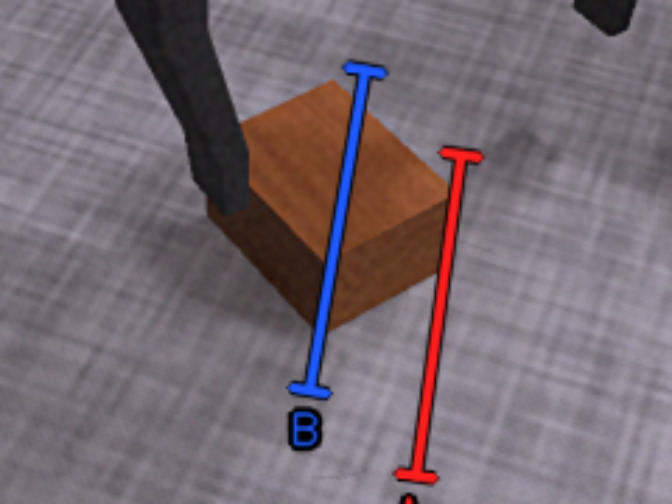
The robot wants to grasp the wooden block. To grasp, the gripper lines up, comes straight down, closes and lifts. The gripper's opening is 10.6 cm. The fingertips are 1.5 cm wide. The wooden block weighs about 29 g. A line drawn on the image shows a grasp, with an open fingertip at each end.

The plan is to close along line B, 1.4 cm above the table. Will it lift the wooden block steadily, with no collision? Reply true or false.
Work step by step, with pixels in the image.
Open fingertips: (309, 390) and (365, 70)
Way in: clear.
The fingers overlap it by 1.2 cm from their tips.
Width at the pads: 5.8 cm
Once gripped, the pads press on it about 10° from head-on.
Weight: about 29 g
Center of mass: (326, 204), 0.4 cm horizontally from the middle of where it's gripped
The pads can hold that.
Answer: true
